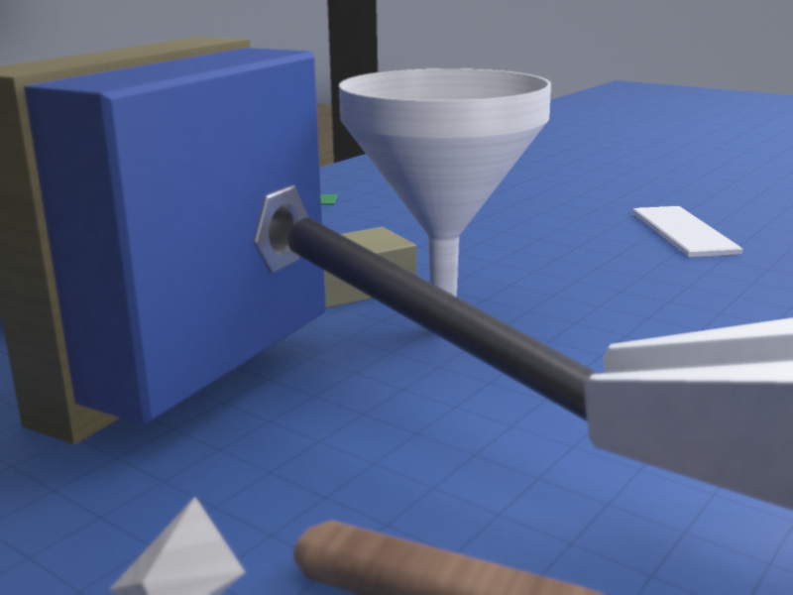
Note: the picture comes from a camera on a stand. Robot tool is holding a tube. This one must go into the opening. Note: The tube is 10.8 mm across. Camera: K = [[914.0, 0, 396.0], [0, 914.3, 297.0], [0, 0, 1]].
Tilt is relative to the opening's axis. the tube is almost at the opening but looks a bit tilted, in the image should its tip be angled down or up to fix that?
its tip should be angled down.

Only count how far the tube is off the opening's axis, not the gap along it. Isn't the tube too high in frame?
No

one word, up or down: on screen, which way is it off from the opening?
down

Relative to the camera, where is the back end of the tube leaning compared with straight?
Toward the camera

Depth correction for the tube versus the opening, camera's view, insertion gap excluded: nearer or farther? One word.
farther

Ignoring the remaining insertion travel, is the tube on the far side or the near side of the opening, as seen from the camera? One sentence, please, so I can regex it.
It is on the near side.

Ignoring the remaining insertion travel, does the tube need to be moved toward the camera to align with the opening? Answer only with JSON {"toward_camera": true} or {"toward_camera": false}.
{"toward_camera": false}
